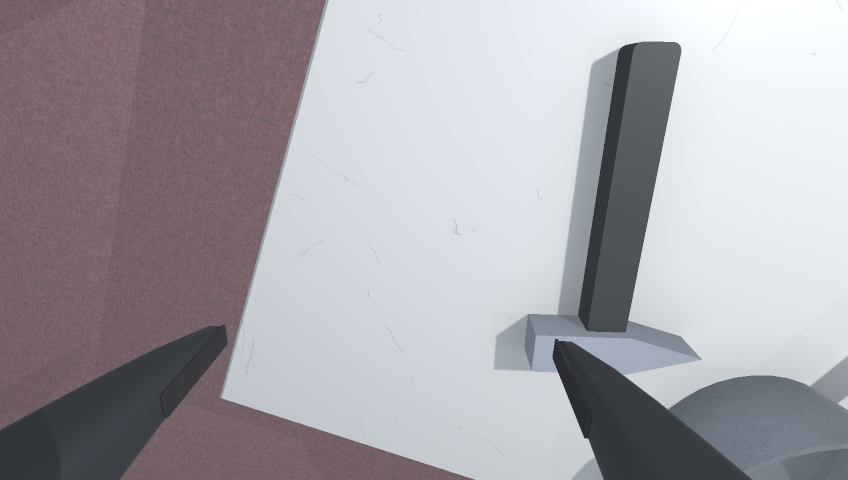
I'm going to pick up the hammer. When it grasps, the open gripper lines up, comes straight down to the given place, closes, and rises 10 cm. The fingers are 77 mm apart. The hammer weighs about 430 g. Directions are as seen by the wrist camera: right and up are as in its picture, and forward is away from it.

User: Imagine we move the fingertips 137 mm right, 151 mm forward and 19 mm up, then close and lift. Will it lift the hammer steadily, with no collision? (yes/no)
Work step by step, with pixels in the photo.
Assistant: Open fingertips: (580, 246) and (715, 251)
Their height above the table: 10 mm
Way in: clear.
The fingers overlap it by 9 mm from their tips.
Width at the pads: 24 mm
Once gripped, the pads press on it about 15° from head-on.
Weight: about 430 g
Center of mass: (596, 331), 54 mm horizontally from the middle of where it's gripped
That's more twist than the pads can resist.
Answer: no
